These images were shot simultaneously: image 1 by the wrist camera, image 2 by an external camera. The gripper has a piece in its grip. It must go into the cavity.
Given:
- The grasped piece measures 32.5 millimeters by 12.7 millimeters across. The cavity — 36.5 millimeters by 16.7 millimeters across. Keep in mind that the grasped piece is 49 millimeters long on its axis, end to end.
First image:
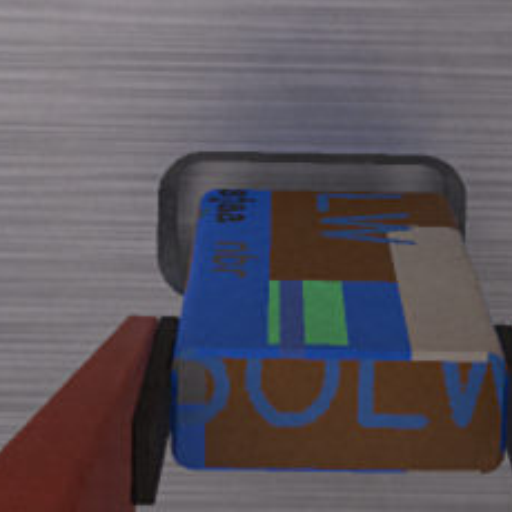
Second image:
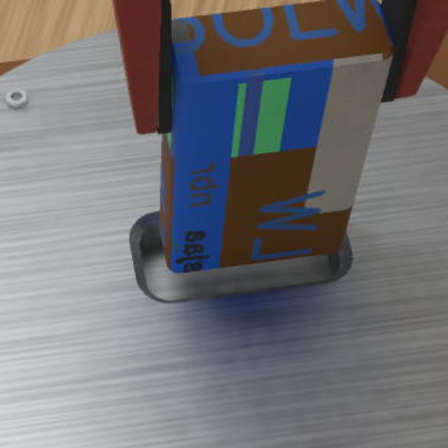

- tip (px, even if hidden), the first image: [324, 236]
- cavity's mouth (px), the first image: [311, 228]
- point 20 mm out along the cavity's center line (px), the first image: [316, 286]
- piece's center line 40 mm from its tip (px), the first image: [336, 373]
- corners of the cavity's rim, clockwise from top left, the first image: [173, 165], [453, 170], [447, 290], [172, 286]
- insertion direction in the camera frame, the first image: [-0.03, -0.18, 0.98]
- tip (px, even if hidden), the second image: [250, 236]
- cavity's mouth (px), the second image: [240, 246]
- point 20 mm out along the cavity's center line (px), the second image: [250, 176]
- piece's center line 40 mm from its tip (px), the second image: [273, 79]
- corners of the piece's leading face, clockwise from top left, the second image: [161, 222], [326, 201], [340, 251], [171, 273]
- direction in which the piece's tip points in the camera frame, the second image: [0.01, 0.40, 0.91]
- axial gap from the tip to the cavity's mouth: 3 mm
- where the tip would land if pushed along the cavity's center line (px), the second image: [248, 245]
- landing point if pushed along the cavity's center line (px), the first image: [323, 229]

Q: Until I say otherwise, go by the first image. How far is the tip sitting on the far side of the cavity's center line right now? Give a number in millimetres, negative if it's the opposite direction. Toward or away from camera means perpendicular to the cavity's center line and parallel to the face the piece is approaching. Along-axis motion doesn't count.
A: 0

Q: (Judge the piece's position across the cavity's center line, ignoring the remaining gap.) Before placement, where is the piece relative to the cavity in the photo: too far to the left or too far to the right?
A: It's too far to the right.

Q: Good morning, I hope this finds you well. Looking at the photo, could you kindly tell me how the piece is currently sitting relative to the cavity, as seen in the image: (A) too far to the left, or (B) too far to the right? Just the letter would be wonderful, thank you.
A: B
